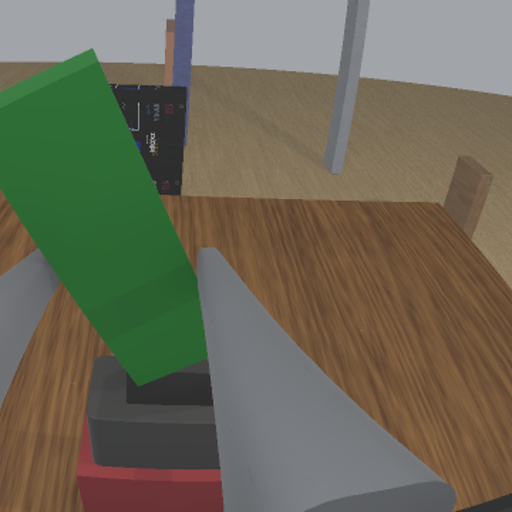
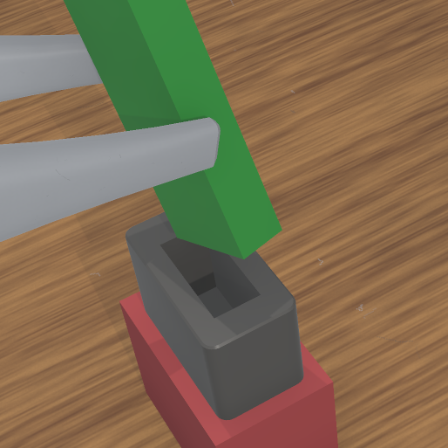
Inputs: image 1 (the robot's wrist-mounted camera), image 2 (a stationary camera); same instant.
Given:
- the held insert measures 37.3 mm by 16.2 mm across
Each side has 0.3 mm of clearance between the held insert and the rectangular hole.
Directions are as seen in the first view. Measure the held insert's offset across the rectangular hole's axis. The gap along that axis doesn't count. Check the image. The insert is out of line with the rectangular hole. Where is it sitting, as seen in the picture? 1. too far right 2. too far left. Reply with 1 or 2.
1
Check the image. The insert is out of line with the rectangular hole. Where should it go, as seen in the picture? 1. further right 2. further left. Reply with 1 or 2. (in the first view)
2
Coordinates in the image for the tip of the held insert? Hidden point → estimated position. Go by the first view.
[178, 352]
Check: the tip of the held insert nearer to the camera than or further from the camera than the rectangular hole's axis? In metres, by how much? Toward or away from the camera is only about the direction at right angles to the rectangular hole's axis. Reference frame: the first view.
Further, 0.0081 m
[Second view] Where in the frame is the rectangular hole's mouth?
[209, 269]
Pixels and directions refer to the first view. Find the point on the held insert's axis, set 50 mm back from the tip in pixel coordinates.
[127, 265]
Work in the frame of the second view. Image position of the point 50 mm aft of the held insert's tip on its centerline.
[164, 94]
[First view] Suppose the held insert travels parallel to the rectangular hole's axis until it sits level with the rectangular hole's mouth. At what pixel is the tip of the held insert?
[176, 373]
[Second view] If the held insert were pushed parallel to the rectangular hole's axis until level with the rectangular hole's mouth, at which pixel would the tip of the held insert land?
[232, 260]
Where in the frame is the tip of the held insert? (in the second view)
[228, 234]
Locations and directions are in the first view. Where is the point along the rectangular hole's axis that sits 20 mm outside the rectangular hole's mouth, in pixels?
[176, 355]
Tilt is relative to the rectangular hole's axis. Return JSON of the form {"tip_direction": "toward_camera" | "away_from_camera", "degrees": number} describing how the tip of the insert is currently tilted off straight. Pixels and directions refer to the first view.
{"tip_direction": "away_from_camera", "degrees": 7}
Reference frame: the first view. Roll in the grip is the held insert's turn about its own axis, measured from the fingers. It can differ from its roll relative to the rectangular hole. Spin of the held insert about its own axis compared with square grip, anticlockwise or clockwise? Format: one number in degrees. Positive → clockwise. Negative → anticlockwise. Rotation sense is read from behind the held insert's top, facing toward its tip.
-14
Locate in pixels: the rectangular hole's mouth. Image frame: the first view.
[173, 388]
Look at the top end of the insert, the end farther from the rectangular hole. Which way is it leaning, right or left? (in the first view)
Left
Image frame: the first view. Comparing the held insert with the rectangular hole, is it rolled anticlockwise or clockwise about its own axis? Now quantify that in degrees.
Anticlockwise, 13°
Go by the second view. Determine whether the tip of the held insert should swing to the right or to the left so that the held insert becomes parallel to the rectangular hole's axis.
Left
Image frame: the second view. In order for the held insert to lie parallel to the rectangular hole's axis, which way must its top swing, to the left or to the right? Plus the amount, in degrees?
Right, 13°
